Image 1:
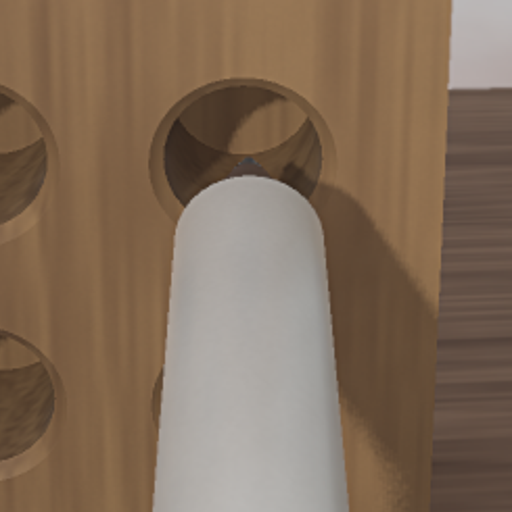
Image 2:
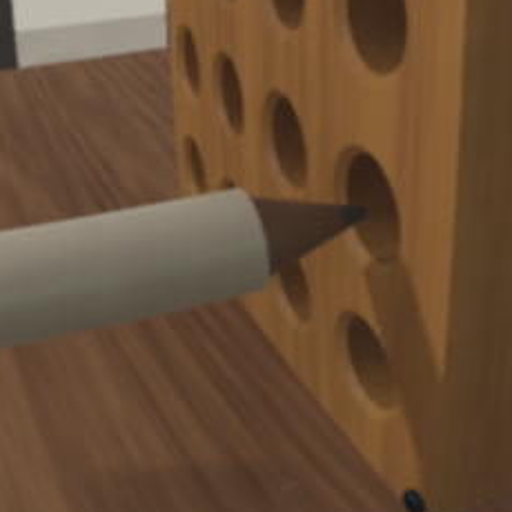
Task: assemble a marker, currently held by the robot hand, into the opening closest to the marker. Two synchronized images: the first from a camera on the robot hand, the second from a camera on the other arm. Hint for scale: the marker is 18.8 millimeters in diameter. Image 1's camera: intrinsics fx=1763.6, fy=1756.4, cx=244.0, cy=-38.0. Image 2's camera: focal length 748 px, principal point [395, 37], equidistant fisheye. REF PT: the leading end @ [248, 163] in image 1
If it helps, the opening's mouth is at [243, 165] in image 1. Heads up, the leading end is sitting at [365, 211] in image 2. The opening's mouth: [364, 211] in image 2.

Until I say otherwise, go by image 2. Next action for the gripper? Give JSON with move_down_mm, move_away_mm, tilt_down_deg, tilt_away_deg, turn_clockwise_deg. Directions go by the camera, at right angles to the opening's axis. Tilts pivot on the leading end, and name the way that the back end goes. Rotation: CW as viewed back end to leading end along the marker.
{"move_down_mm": -0.1, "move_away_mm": 0.9, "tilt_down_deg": 0, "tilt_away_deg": 0, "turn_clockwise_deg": 0}
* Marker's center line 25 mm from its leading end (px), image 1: [249, 247]
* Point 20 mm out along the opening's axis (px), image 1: [243, 230]
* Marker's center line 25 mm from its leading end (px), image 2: [243, 240]
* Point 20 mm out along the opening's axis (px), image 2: [268, 234]
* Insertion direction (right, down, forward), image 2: [0.85, -0.11, 0.52]
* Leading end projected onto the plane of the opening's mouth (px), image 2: [366, 210]
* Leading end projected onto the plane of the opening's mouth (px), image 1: [248, 162]
